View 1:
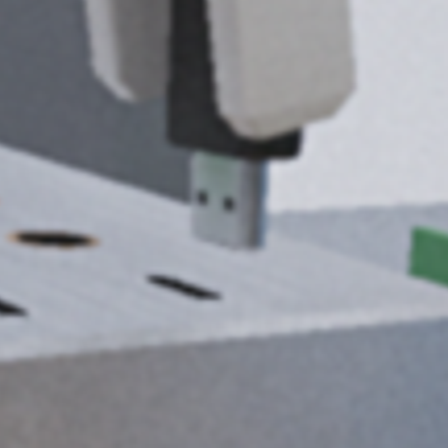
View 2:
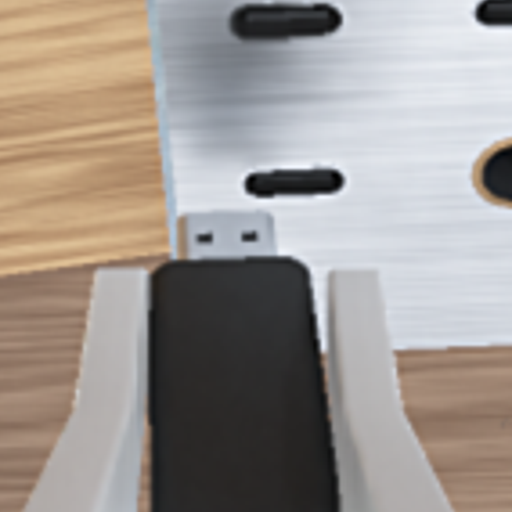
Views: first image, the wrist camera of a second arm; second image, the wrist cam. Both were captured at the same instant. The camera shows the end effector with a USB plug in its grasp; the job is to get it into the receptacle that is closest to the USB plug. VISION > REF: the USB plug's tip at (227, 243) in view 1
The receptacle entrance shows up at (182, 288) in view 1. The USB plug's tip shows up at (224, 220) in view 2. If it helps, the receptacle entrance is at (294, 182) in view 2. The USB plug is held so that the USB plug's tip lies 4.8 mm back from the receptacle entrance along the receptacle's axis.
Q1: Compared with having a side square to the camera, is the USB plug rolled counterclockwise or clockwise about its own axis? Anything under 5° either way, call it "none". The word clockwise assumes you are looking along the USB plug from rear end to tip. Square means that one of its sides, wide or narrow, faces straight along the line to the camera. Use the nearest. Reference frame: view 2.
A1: none
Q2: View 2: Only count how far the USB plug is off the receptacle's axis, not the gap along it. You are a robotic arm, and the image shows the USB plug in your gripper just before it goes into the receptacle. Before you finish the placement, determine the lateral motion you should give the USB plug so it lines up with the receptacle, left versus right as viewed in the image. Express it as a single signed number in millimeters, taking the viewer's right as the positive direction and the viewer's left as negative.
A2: +6.0 mm
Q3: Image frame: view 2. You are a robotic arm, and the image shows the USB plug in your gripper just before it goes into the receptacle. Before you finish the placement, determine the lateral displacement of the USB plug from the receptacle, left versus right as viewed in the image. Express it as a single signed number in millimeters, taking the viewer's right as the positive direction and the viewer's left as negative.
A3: -6.0 mm
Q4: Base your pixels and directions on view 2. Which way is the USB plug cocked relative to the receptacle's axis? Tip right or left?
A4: Left
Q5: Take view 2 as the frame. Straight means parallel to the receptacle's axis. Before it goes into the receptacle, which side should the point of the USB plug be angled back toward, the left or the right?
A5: It should be angled back toward the right.
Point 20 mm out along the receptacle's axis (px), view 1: (201, 33)
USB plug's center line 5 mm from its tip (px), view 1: (230, 178)
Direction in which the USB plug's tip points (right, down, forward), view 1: [-0.03, 0.98, 0.21]
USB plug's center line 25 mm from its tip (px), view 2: (242, 470)
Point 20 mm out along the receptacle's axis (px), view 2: (305, 362)
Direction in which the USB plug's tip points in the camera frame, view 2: [-0.06, -0.52, 0.85]
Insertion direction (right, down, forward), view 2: [-0.01, -0.52, 0.86]
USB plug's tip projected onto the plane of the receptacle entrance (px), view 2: (224, 181)
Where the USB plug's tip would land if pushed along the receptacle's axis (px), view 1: (222, 305)
